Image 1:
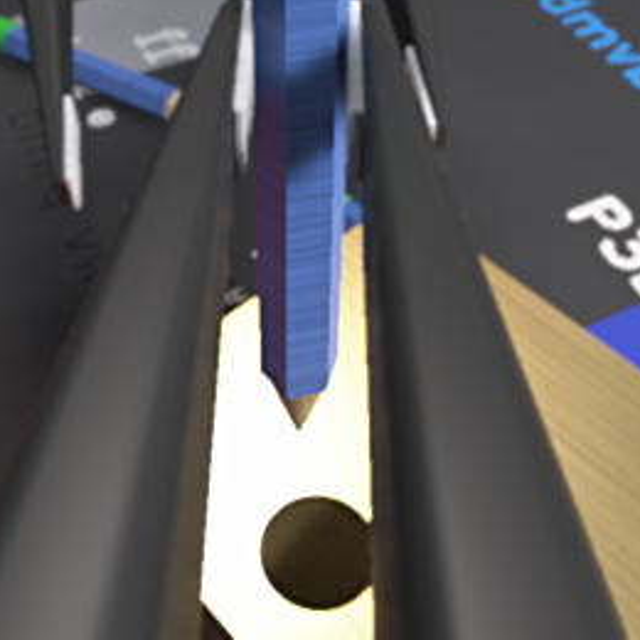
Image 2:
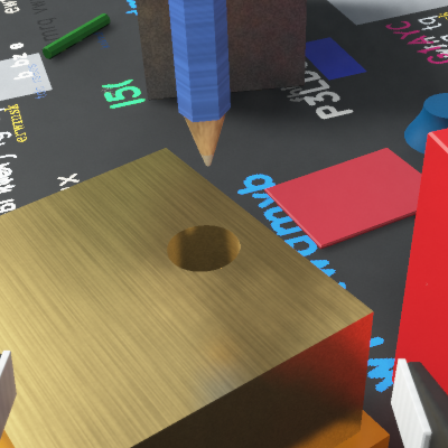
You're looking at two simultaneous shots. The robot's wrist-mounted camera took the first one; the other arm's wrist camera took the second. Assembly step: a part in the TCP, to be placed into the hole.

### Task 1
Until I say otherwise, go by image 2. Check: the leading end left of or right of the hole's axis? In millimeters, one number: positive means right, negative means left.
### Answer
+2.7

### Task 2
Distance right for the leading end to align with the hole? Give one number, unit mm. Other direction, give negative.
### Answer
-2.7

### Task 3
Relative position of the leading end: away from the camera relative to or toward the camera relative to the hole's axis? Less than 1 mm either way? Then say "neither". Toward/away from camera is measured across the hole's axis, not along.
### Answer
toward

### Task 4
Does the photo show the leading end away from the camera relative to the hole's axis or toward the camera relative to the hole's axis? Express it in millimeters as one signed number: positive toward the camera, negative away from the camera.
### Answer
+2.5
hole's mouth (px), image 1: [318, 550]
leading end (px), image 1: [298, 429]
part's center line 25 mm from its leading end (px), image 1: [299, 306]
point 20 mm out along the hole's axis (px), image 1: [320, 467]
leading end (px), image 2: [208, 164]
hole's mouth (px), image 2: [203, 247]
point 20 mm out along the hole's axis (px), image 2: [197, 180]
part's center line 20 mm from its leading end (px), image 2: [202, 81]
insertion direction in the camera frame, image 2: [0.08, 0.74, 0.67]
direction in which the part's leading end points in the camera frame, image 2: [0.08, 0.74, 0.67]
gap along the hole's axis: 25.5 mm
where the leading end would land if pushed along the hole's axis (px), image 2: [214, 253]
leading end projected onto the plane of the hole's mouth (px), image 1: [297, 537]

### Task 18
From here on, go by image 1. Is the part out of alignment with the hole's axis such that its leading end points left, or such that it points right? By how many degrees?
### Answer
0 degrees
